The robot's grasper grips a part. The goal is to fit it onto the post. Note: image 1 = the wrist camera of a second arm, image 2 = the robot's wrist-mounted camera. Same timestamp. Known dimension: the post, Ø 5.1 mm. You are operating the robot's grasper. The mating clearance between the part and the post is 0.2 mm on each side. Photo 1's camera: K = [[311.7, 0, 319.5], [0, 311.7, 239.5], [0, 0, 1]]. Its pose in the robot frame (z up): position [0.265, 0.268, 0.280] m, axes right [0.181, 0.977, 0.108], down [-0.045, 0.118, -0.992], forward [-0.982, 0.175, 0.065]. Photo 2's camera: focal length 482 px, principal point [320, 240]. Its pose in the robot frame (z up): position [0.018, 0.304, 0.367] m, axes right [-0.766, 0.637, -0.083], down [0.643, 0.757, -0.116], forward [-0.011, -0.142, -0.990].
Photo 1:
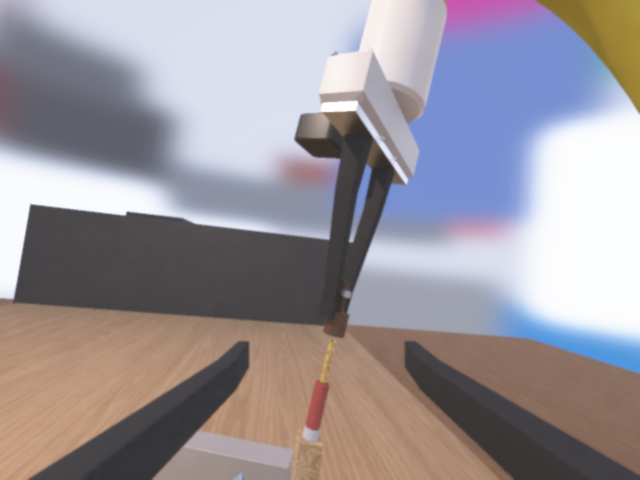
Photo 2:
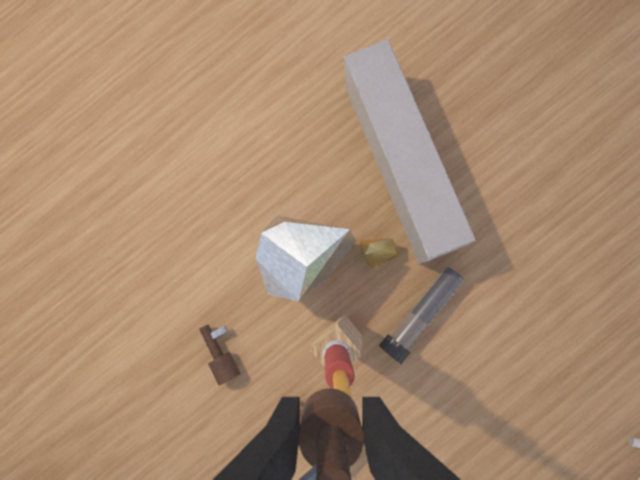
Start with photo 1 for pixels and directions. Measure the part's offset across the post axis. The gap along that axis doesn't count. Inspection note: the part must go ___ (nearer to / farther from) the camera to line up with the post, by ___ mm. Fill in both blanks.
Farther from, 4.6 mm
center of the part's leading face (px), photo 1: [333, 334]
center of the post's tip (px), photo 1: [332, 339]
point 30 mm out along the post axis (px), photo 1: [342, 298]
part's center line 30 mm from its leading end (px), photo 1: [343, 293]
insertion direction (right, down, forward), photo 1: [-0.23, 0.97, -0.09]
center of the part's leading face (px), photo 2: [329, 416]
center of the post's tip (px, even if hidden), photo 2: [344, 405]
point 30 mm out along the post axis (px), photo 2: [351, 449]
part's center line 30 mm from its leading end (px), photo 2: [332, 465]
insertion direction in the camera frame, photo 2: [0.00, 0.02, 1.00]
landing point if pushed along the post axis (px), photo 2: [329, 411]
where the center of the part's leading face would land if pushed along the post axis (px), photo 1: [332, 340]
